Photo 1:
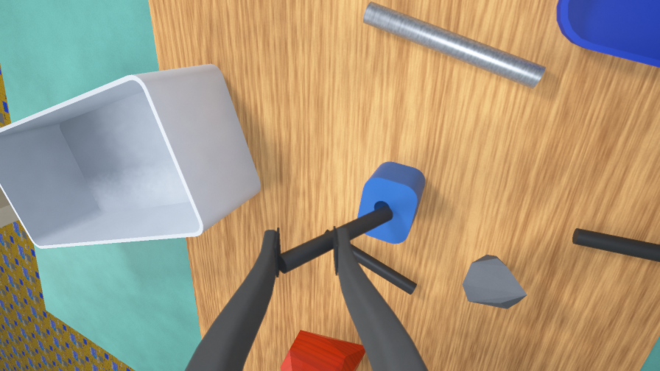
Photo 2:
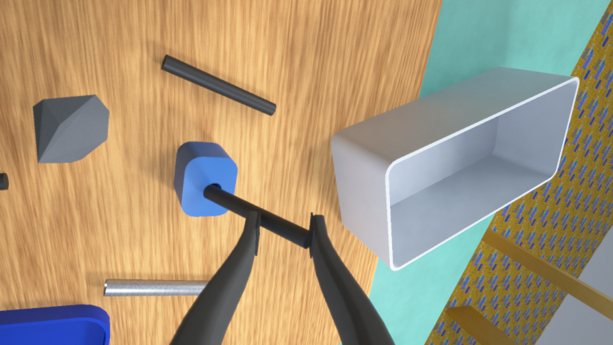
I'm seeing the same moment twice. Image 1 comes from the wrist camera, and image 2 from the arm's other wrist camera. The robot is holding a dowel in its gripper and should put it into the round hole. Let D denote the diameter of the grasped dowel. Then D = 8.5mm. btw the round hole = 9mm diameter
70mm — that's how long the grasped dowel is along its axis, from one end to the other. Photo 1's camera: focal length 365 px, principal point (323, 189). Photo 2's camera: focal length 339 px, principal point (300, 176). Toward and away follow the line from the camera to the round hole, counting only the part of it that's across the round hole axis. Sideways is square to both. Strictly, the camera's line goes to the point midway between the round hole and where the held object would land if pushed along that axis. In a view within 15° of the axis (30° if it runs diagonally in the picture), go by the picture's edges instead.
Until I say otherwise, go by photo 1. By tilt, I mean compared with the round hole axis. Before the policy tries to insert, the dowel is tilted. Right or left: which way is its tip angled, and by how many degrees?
Right, 24 degrees

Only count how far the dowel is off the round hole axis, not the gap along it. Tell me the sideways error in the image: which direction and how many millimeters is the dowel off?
Right, 4 mm

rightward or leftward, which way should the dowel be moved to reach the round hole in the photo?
leftward

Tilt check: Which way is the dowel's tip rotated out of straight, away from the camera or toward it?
The tip is rotated 11° toward the camera.

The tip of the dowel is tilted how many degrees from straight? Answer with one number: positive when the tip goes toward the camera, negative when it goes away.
+11°

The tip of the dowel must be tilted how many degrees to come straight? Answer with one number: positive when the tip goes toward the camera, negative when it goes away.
-11°
